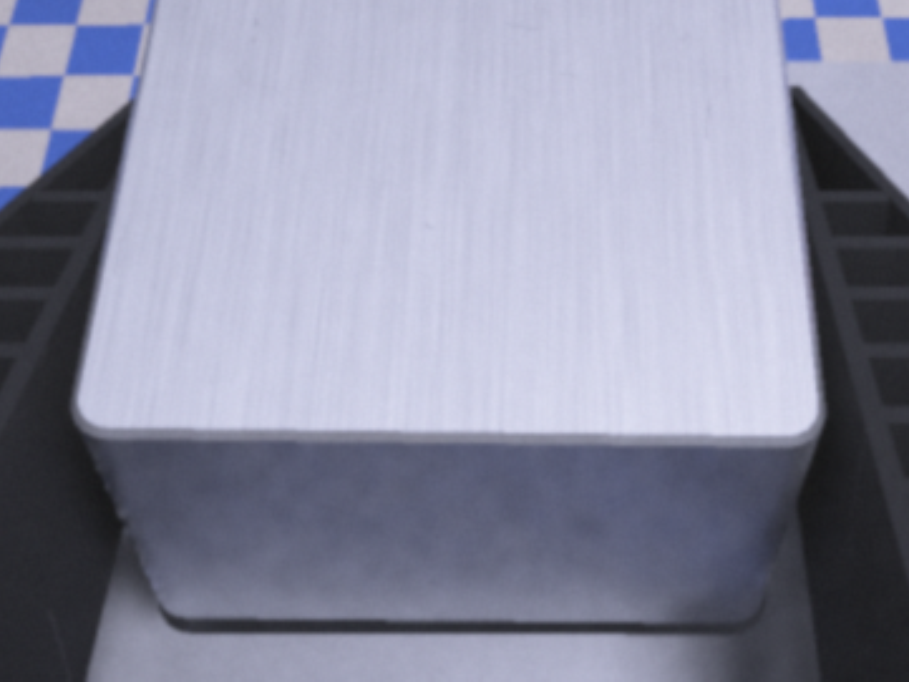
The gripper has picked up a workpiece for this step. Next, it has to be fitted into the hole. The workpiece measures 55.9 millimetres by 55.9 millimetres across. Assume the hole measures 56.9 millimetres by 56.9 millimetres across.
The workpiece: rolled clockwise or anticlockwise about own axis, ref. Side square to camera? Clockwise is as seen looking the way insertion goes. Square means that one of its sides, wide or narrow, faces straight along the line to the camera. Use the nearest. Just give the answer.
clockwise
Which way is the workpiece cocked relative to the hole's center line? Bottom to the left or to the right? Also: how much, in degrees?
1 deg left
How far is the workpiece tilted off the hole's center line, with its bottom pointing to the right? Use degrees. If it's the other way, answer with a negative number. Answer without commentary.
-1
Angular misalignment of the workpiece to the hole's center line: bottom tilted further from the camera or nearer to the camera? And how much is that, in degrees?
3 deg further
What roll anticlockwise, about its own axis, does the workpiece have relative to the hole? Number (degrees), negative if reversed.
0
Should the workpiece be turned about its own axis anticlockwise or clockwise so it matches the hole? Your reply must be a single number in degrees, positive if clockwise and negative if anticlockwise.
0
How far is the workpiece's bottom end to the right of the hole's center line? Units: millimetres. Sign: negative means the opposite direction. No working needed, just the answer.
0.0
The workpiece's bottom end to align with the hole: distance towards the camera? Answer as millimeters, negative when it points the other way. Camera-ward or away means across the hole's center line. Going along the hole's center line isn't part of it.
-0.2
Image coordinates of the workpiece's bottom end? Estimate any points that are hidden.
(470, 350)
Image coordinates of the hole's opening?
(471, 365)
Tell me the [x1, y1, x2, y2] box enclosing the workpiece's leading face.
[160, 131, 757, 619]
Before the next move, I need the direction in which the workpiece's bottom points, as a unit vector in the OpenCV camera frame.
[-0.03, 0.62, 0.79]
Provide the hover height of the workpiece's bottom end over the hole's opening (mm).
3.2
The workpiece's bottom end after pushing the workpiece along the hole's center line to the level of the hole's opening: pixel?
(471, 366)
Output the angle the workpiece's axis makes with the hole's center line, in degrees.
3
